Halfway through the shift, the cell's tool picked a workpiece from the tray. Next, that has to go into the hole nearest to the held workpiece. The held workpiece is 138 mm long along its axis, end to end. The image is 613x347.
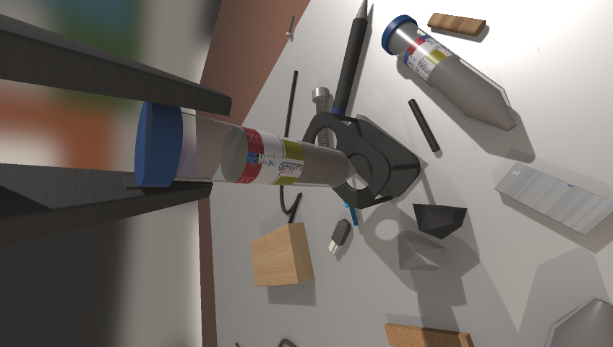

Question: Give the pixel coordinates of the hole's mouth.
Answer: [355, 172]
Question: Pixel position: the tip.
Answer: [352, 171]
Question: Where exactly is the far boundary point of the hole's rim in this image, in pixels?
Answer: [341, 173]
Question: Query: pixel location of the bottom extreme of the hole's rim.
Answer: [357, 190]
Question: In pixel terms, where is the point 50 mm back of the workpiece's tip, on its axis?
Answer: [309, 165]
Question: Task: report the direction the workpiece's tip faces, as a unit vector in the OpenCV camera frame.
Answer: [0.71, 0.07, 0.70]
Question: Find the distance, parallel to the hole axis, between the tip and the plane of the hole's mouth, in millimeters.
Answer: 5 mm
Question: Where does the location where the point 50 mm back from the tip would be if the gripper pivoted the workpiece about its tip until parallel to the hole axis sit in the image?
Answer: [308, 175]
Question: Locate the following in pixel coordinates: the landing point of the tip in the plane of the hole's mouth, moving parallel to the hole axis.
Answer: [355, 171]
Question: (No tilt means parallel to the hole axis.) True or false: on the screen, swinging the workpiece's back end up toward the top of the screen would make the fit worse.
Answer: True
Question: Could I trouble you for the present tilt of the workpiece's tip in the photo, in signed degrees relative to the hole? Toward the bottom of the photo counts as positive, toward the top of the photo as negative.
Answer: +7°
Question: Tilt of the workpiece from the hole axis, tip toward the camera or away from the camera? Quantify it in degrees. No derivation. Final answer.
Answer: Away, 1 degree
